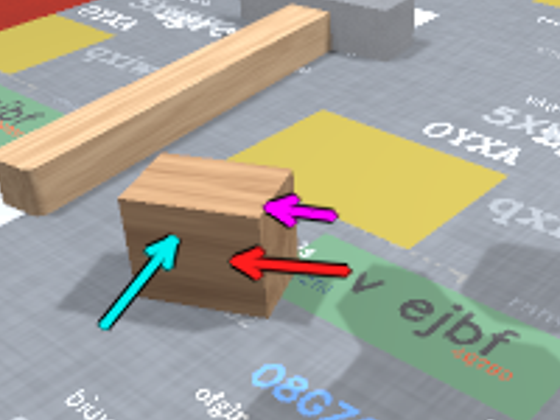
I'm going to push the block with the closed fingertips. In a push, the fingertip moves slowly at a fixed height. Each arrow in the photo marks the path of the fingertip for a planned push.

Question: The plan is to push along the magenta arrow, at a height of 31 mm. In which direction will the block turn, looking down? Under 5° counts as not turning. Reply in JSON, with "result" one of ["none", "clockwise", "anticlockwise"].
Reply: {"result": "none"}
